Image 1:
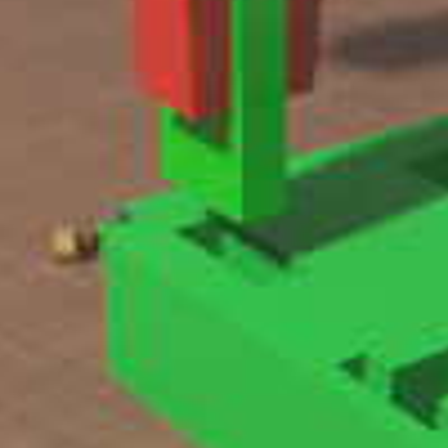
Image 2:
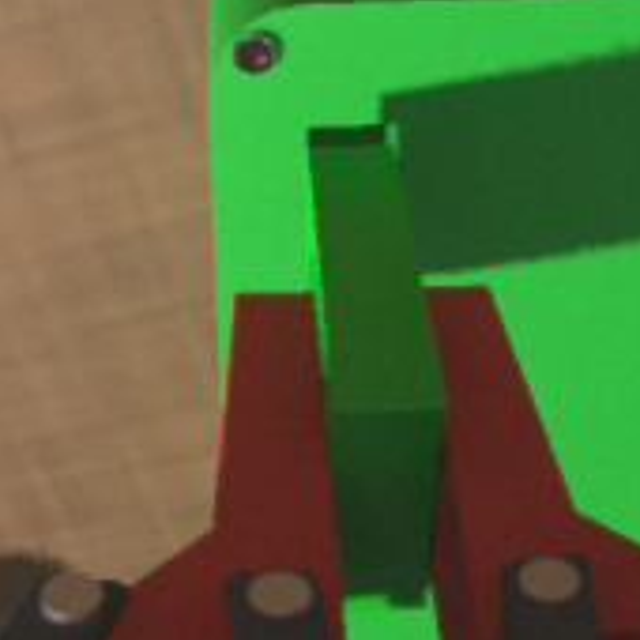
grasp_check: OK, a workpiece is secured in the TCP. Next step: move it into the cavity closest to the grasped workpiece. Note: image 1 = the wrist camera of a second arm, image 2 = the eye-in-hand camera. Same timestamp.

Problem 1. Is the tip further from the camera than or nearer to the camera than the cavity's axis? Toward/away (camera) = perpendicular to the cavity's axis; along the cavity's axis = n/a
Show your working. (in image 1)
Image 1: tip at (222, 196), cavity at (239, 249)
Image 2: tip at (347, 241), cavity at (353, 223)
Let g be the gap along the axis, d the offset away from image 1's camera, and s the offset to the right in image 1
s ≈ -3.3 mm
In image 1 it looks 9.5 mm out along the axis: 0.9 g + 0.44 d = 9.5
In image 2 it looks 2.0 mm out along the axis: 0.53 g - 0.61 d + 0.59 s = 2.0
Solving: g = 9.6 mm, d = 1.9 mm
So: Further
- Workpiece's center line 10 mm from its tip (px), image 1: (221, 144)
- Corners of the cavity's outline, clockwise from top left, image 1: (173, 230), (221, 216), (310, 269), (259, 285)
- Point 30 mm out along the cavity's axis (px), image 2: (376, 372)
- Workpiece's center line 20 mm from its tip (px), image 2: (360, 343)
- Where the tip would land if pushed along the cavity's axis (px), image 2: (341, 199)
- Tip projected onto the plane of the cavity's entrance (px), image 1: (221, 244)
